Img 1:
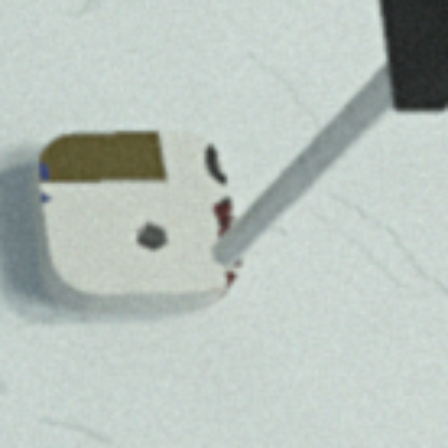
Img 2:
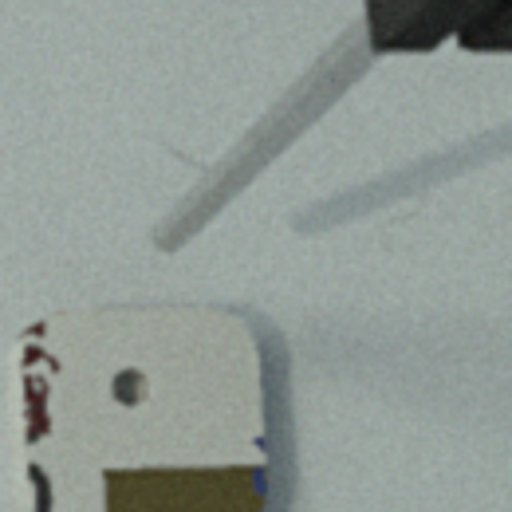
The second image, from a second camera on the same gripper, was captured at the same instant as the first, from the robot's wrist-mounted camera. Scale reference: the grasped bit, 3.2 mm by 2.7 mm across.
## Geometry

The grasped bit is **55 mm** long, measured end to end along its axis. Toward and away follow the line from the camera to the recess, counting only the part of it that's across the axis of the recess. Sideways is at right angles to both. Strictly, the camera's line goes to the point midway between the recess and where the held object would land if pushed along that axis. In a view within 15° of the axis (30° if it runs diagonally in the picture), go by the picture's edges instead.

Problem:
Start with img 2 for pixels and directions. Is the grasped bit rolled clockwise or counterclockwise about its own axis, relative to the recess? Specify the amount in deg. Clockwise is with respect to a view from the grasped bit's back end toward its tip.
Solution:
Hard to tell from this view: somewhere between 25.0 degrees clockwise and 4.0 degrees counterclockwise. A closer look or another angle would help.
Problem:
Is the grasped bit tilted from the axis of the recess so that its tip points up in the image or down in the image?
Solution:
down
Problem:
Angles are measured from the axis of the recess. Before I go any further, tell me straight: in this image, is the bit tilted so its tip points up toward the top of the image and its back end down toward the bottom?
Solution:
No
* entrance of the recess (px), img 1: (151, 236)
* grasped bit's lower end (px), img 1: (224, 254)
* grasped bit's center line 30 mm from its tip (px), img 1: (353, 122)
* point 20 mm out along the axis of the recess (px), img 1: (206, 135)
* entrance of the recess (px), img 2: (132, 387)
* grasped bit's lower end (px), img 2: (167, 238)
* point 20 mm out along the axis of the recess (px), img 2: (219, 358)
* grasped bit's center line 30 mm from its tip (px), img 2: (324, 82)
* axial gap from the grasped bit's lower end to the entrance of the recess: 14.7 mm
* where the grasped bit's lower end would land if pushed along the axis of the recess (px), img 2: (108, 270)
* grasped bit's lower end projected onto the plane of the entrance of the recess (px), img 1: (180, 320)
